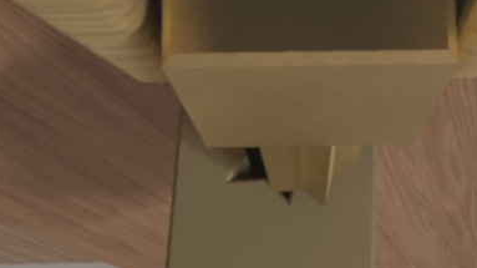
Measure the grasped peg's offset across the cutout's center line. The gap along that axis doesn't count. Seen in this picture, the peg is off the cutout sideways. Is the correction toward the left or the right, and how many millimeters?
Toward the left, 8 mm

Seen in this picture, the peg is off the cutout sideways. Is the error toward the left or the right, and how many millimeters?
Toward the right, 8 mm

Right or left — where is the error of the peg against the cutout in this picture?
Right

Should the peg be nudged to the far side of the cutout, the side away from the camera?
Yes

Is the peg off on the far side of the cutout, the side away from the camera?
No

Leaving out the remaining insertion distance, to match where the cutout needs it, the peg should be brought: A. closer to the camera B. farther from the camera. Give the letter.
B

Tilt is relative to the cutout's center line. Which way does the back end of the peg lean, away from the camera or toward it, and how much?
Toward the camera, 6 degrees.

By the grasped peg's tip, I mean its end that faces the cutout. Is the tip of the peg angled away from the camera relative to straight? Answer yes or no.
yes

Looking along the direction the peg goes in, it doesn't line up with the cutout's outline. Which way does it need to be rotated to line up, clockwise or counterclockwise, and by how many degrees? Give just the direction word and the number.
clockwise 3

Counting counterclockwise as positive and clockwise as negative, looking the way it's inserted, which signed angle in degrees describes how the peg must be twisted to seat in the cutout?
-3°

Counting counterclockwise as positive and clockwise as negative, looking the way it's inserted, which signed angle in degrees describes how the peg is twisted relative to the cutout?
3°
